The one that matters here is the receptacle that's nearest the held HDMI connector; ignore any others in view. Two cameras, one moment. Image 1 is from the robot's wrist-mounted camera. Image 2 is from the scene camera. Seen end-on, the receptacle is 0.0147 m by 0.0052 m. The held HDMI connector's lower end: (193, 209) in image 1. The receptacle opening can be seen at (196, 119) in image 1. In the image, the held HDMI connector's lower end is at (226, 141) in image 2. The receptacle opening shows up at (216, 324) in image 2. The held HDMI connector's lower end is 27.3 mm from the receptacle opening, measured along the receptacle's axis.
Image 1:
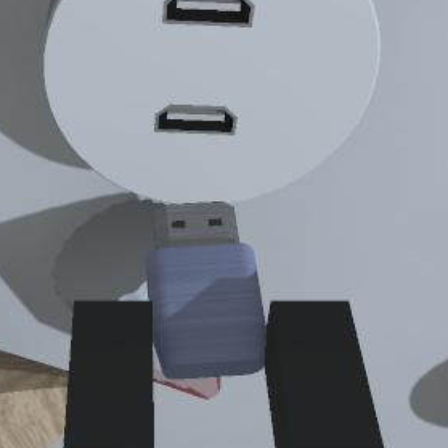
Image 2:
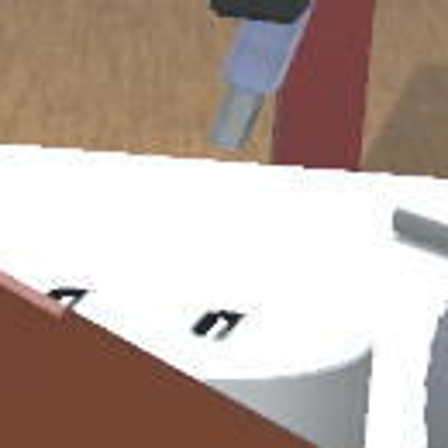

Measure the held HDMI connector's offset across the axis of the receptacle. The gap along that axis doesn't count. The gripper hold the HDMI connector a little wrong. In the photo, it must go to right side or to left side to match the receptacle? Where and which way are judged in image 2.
Right side
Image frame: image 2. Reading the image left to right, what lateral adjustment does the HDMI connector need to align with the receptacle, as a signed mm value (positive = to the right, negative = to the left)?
+0.7 mm
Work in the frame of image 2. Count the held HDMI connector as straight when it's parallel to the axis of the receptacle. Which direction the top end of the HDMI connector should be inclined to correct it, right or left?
It should be inclined to the left.
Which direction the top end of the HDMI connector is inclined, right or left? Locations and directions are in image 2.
It is inclined to the right.
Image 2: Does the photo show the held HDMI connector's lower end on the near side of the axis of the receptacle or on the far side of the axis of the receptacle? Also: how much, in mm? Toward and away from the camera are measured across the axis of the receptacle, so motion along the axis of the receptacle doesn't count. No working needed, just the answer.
near side, 1.7 mm
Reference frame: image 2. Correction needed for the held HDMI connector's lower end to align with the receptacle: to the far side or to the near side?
far side
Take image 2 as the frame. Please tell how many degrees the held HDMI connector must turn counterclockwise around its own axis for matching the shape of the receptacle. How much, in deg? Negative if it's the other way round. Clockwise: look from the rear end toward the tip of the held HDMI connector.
-3
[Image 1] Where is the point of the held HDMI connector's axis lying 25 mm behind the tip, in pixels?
(210, 342)
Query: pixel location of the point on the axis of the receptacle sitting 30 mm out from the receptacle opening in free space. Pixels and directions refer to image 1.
(204, 221)
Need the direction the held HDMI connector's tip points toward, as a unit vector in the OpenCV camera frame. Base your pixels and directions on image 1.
[-0.07, -0.88, 0.47]
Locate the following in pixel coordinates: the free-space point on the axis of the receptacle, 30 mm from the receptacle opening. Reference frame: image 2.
(233, 120)
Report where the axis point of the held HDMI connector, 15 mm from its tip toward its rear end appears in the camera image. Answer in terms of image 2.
(266, 43)
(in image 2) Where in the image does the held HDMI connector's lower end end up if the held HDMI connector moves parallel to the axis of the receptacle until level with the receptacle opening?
(210, 327)
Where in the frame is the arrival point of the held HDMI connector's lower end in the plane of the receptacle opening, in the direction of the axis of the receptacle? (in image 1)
(186, 117)
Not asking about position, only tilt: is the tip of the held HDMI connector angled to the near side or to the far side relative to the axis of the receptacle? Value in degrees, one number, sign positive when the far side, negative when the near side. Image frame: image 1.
-17
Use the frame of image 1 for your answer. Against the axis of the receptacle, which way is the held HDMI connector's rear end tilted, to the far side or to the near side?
far side
